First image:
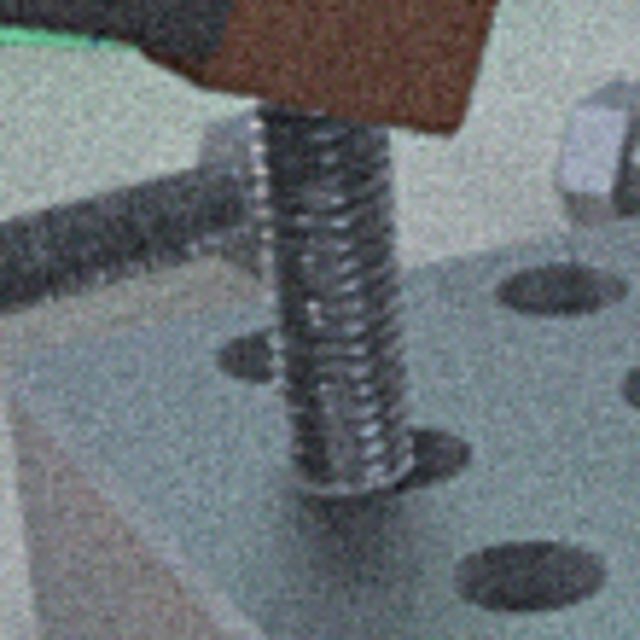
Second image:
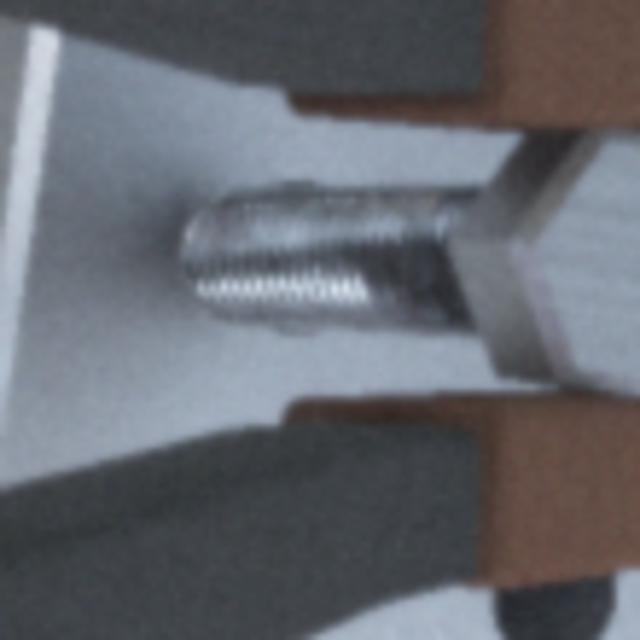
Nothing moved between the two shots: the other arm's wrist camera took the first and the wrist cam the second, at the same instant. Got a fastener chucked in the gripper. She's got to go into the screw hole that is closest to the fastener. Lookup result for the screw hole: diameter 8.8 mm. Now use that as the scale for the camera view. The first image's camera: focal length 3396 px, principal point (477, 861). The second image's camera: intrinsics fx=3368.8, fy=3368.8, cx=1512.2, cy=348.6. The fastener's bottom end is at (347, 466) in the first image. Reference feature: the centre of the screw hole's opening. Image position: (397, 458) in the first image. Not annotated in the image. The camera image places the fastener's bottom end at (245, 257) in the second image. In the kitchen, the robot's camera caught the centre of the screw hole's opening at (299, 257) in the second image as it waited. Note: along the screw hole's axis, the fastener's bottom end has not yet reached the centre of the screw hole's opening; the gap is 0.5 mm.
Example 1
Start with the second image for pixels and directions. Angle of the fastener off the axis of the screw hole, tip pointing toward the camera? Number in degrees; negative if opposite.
0
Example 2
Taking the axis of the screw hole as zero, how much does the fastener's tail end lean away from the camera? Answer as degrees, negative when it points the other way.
0
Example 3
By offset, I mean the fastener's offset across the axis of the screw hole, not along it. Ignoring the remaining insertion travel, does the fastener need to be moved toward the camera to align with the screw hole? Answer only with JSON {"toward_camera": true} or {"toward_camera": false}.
{"toward_camera": false}
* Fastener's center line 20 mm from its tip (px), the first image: (322, 139)
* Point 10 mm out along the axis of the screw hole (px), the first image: (387, 299)
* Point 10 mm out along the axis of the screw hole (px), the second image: (394, 259)
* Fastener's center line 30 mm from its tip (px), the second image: (551, 262)
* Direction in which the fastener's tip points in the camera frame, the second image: [-0.75, -0.03, 0.66]
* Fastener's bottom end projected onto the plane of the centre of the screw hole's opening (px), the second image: (241, 257)
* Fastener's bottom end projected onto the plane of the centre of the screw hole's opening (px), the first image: (347, 474)
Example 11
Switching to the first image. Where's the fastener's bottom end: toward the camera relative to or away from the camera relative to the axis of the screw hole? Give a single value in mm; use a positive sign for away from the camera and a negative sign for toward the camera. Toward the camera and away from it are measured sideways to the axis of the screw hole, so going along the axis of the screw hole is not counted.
-1.8
